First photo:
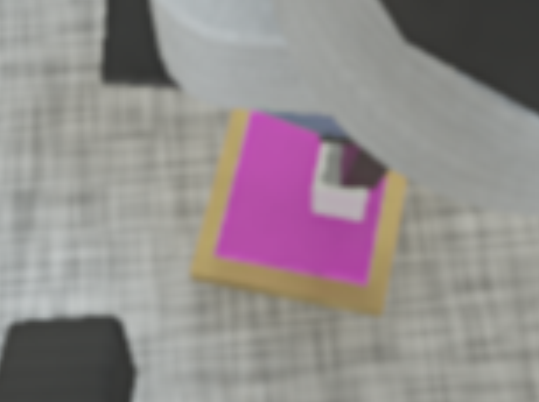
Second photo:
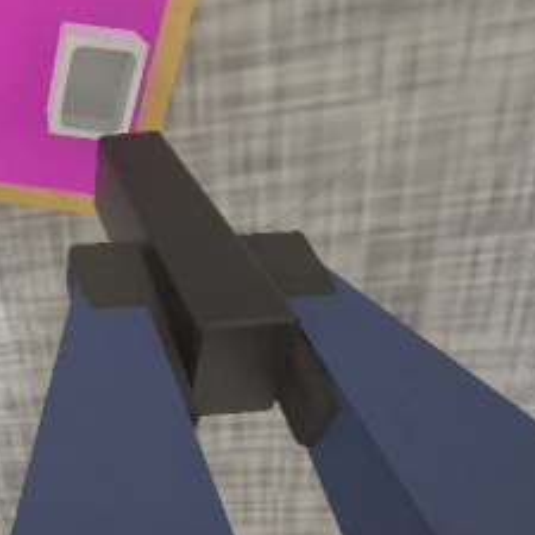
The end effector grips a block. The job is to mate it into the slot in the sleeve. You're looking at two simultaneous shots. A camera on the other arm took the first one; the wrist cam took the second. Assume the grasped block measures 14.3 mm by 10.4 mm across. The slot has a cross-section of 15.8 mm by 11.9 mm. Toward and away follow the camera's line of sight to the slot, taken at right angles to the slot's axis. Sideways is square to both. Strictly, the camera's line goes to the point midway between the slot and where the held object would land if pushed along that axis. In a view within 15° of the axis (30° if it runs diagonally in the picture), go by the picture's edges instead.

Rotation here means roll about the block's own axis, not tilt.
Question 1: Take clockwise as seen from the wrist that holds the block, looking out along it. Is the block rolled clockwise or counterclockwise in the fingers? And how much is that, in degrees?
0 degrees
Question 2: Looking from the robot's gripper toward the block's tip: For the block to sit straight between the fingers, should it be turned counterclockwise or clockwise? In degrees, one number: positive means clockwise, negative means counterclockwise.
0
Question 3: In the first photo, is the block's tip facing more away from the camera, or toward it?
Away
